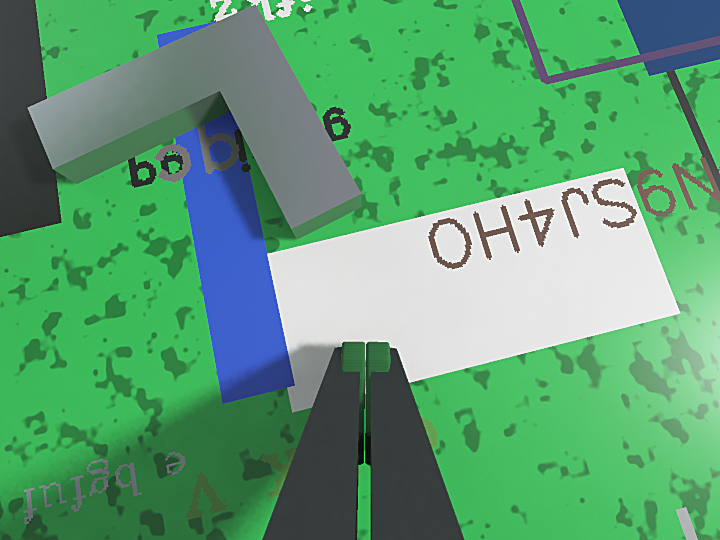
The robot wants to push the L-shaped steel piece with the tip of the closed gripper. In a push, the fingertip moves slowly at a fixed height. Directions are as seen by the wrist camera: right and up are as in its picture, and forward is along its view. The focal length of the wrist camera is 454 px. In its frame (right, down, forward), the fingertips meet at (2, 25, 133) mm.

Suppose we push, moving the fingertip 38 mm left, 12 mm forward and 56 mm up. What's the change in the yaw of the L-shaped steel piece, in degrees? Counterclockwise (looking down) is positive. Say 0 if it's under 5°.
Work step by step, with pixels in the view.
The push goes from (365, 355) to (246, 172).
In the view, it goes mostly up.
The center of mass is at (214, 115).
The push's line passes through the center of mass.
Pushing up, through the center of mass, slides it with almost no turn.
Answer: 0

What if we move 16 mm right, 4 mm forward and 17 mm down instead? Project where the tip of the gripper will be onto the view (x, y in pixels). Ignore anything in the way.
(417, 409)

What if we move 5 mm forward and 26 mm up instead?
(365, 268)

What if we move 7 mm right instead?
(391, 355)

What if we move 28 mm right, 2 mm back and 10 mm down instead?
(460, 391)
